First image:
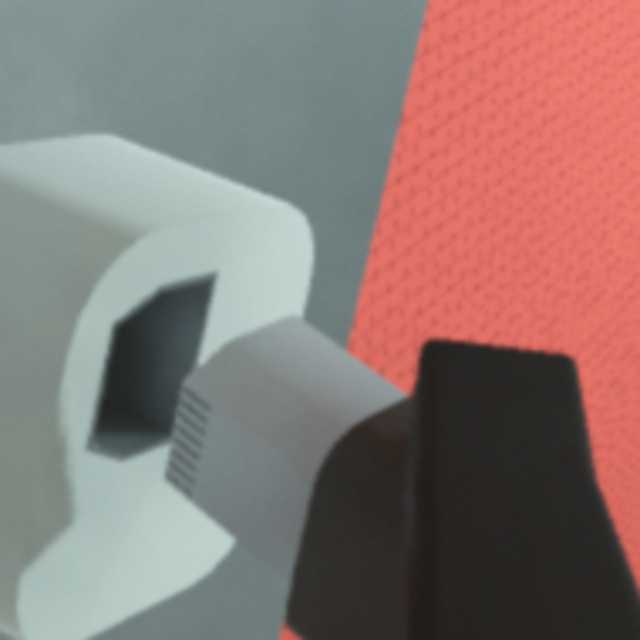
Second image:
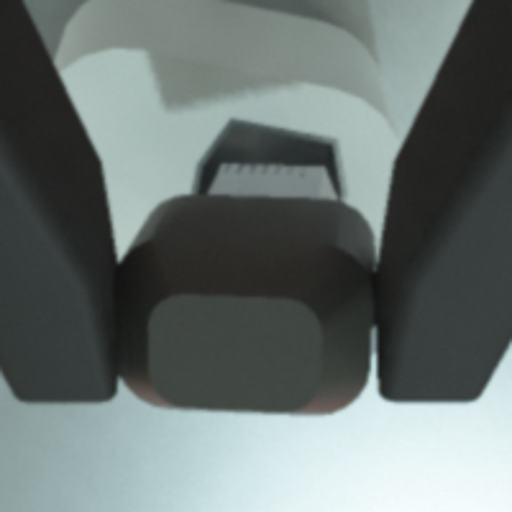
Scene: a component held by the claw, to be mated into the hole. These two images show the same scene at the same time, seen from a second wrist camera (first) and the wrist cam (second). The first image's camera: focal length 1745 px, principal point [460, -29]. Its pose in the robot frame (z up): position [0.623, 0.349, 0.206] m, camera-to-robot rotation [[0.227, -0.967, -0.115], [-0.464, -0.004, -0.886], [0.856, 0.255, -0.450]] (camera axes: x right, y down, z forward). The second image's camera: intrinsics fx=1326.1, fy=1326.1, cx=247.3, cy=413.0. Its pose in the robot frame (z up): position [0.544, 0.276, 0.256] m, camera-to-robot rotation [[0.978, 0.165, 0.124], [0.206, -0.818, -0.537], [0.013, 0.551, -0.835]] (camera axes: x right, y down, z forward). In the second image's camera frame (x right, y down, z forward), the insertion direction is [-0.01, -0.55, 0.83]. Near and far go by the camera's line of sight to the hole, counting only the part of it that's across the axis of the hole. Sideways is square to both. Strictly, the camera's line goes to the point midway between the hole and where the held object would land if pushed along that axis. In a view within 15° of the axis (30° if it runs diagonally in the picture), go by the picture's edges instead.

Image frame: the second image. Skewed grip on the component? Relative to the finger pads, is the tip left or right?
Right
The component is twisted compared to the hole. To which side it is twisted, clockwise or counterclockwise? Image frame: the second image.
Counterclockwise
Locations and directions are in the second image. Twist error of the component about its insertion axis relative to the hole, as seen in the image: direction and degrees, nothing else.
counterclockwise 11.9°
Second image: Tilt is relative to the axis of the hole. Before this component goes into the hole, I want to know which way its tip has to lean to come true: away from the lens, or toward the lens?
Toward the lens
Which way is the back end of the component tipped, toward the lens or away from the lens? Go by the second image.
Toward the lens
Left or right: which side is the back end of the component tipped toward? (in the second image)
Left
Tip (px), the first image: [225, 404]
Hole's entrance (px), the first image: [151, 370]
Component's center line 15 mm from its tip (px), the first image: [340, 493]
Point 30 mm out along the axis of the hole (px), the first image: [419, 494]
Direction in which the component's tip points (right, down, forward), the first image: [-0.74, -0.39, 0.54]
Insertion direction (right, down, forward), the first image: [-0.86, -0.25, 0.45]
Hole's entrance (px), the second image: [270, 191]
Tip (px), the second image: [272, 225]
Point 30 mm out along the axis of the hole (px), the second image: [278, 321]
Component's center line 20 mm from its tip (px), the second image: [255, 283]
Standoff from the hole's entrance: 8.8 mm
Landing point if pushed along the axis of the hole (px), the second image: [270, 191]
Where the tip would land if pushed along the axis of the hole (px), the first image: [151, 370]
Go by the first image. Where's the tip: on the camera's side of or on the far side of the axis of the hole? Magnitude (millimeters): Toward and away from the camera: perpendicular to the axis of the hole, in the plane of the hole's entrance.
0.0 mm
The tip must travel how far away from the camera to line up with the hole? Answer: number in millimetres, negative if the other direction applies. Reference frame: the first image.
0.0
